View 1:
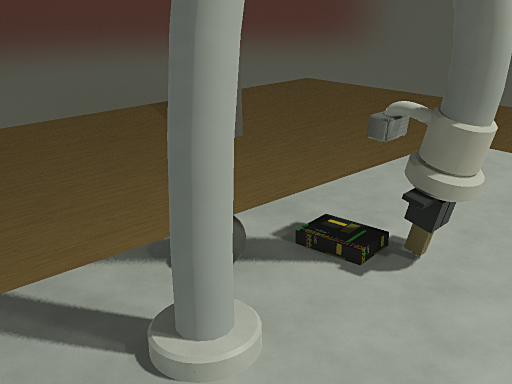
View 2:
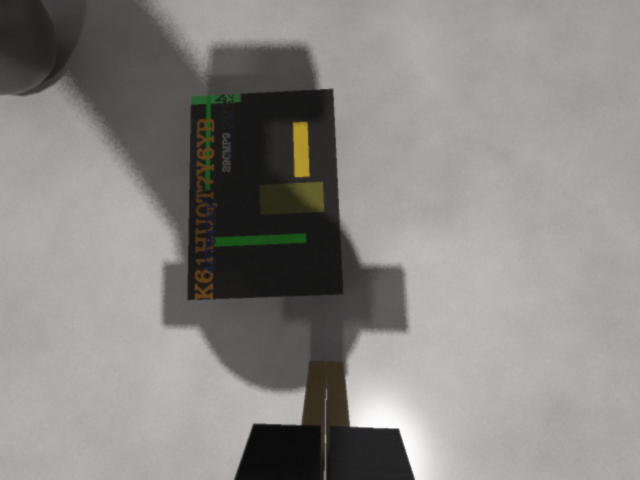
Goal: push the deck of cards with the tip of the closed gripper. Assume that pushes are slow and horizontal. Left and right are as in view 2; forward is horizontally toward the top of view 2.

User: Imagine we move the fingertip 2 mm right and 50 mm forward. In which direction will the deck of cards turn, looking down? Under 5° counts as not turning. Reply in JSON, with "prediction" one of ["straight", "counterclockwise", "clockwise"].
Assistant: {"prediction": "counterclockwise"}
